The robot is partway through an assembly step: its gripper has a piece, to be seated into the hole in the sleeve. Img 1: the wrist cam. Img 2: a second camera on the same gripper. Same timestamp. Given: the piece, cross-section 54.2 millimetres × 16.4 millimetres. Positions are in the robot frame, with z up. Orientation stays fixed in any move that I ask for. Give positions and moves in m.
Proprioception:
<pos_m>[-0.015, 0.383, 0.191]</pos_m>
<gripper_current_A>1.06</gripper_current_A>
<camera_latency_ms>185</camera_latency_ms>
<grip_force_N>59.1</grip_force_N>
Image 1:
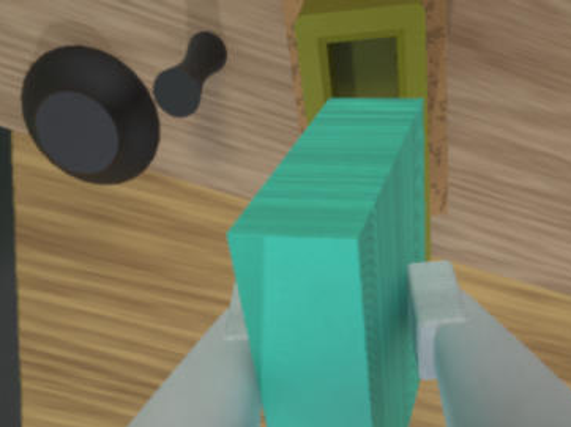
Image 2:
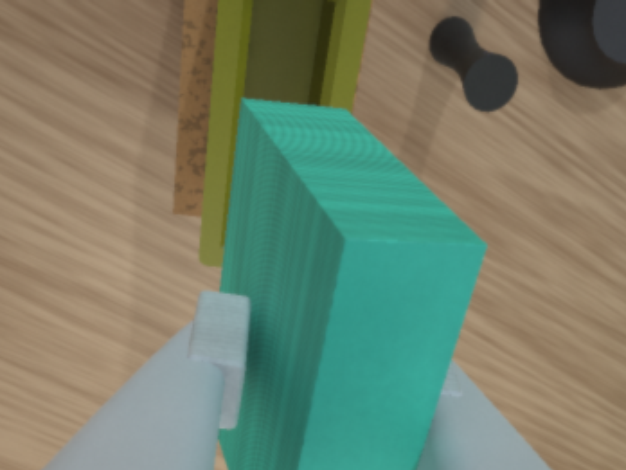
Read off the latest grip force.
59.1 N
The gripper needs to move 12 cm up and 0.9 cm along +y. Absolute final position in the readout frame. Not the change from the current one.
[-0.015, 0.392, 0.311]
